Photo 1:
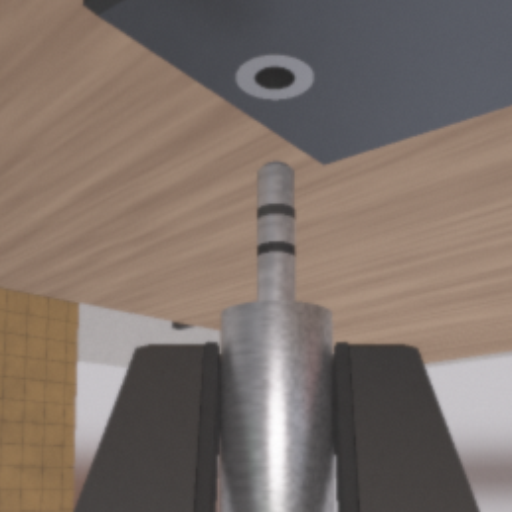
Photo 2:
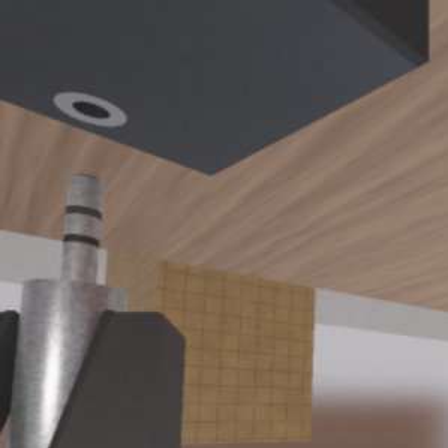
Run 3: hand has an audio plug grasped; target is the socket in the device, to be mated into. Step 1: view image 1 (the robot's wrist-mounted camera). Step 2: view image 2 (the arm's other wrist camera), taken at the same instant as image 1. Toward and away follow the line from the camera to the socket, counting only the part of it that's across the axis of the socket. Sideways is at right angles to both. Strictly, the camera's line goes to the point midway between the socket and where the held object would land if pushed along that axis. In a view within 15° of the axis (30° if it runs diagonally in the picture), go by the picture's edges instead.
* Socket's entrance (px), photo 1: [274, 77]
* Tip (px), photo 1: [275, 167]
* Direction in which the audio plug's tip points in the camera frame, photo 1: [0.00, -0.99, 0.11]
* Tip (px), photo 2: [87, 177]
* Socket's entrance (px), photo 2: [91, 110]
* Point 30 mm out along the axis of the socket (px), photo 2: [71, 349]
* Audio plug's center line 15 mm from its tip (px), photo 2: [77, 298]
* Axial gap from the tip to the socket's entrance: 0.9 cm
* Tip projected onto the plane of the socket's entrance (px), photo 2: [92, 110]
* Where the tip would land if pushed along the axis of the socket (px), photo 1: [275, 78]
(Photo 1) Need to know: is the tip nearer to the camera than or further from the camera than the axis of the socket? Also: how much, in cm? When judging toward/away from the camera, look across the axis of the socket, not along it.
0.0 cm
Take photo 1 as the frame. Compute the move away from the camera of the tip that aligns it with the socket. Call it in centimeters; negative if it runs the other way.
0.0
